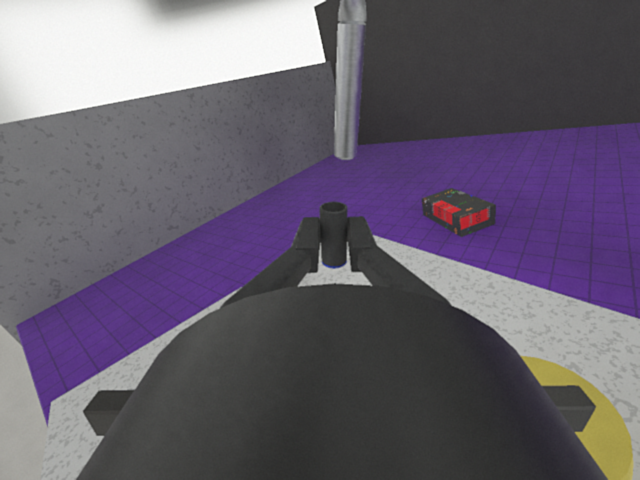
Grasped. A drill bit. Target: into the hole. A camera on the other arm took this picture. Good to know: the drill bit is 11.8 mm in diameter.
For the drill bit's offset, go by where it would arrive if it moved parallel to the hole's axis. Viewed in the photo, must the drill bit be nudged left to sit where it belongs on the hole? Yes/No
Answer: Yes
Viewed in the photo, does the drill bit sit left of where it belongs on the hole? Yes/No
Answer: No
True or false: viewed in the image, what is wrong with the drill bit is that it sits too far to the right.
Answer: True
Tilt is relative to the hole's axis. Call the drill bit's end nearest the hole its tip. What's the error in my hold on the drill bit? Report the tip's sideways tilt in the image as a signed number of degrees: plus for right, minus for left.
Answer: -2°
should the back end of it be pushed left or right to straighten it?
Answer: left
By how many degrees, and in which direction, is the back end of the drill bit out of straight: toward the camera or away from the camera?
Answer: 5°, toward the camera
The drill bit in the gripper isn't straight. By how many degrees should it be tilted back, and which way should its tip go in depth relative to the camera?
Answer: 5°, tip toward the camera
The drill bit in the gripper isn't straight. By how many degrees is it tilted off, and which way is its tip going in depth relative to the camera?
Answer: 5°, tip away from the camera
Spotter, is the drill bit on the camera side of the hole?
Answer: No
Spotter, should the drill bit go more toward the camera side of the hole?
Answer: Yes
